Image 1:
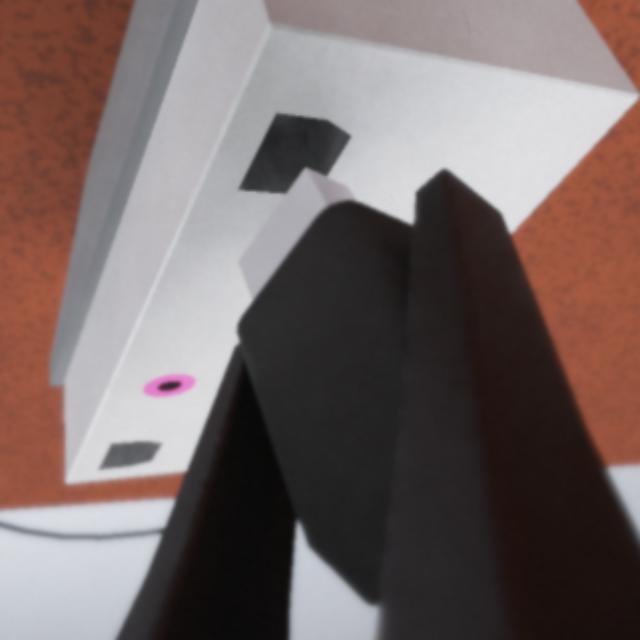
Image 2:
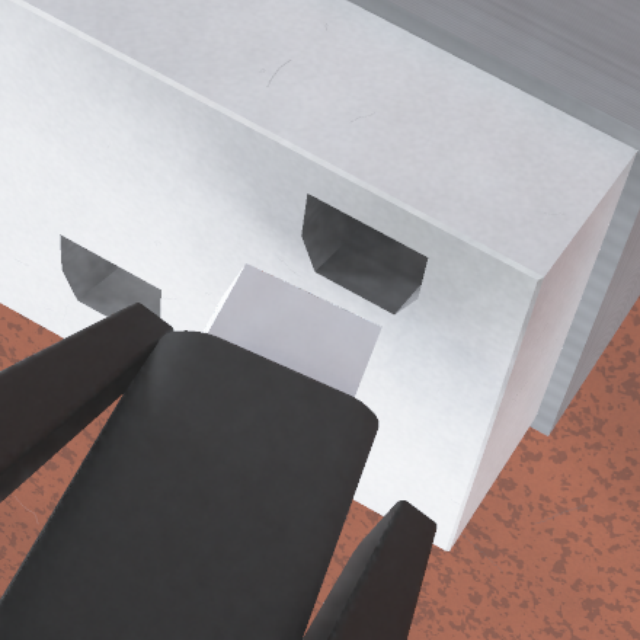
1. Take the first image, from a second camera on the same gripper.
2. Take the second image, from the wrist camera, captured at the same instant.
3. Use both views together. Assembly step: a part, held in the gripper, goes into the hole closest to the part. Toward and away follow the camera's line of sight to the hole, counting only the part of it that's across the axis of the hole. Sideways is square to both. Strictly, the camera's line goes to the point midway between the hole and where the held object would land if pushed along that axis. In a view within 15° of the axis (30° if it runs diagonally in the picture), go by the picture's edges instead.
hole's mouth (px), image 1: (297, 157)
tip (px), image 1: (306, 228)
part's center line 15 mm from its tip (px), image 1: (351, 316)
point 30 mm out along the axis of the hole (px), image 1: (355, 378)
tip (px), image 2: (294, 322)
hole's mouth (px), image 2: (360, 260)
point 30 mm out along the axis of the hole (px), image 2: (146, 480)
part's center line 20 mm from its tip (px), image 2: (205, 508)
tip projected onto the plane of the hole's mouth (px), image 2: (362, 252)
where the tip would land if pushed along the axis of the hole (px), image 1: (288, 156)
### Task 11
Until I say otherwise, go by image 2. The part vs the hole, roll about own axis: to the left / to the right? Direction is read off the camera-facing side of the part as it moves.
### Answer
right
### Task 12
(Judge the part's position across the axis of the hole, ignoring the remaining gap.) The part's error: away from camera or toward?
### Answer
Toward the camera.
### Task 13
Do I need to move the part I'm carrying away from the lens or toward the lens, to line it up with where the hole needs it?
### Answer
I need to move it away from the lens.
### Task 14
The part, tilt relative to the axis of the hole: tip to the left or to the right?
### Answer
left
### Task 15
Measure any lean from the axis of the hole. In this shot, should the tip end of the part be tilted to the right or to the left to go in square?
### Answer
It should be tilted to the right.
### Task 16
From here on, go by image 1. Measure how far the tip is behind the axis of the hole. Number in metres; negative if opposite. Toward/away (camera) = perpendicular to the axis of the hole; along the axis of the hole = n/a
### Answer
-0.0007
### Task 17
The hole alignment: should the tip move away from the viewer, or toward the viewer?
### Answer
away
